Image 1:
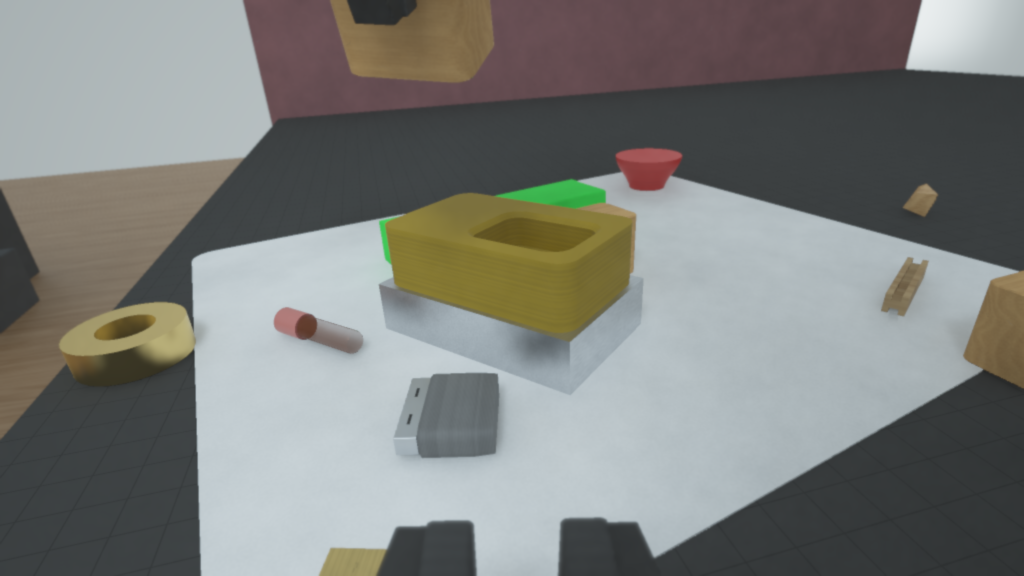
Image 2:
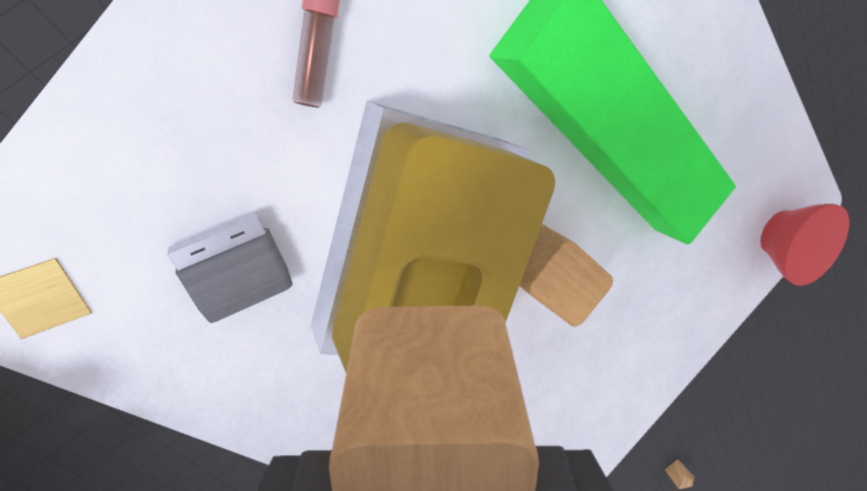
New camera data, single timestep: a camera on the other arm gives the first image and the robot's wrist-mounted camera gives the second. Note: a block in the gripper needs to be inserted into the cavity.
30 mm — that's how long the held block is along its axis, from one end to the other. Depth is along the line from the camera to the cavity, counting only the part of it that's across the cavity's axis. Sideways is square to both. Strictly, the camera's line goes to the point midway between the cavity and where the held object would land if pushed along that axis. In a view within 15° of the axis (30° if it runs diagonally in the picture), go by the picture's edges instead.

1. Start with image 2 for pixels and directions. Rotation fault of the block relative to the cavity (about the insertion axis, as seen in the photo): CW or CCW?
CCW
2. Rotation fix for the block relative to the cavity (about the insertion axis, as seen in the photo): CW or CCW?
CW
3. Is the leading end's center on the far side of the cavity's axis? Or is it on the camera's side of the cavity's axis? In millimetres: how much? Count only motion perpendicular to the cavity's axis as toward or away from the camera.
Camera's side, 34 mm
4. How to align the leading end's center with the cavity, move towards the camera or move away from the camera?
Away
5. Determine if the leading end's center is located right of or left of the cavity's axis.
Left
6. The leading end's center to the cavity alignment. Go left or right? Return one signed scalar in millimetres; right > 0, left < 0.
+10
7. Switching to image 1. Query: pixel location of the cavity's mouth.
(533, 229)
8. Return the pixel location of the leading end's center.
(423, 57)
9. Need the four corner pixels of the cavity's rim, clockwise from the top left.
(465, 233), (513, 211), (601, 226), (559, 252)
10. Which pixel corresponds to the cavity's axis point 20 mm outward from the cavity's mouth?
(531, 176)
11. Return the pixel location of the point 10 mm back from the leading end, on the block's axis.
(417, 23)
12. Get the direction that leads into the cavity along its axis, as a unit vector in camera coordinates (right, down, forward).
[0.05, 0.90, 0.44]
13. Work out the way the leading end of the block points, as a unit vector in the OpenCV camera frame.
[0.06, 0.67, 0.74]
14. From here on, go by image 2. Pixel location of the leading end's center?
(431, 384)
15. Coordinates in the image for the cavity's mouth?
(433, 318)
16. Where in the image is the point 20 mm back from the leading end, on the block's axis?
(433, 471)
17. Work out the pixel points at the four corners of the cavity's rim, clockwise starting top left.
(409, 257), (489, 269), (454, 371), (376, 368)
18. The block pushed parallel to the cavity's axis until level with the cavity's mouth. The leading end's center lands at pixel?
(355, 263)
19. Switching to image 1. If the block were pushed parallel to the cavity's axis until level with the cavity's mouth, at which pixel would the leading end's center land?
(445, 249)
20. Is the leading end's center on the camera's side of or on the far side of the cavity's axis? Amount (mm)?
Camera's side, 15 mm
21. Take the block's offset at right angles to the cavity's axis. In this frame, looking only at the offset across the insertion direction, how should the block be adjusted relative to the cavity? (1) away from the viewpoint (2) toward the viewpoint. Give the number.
1
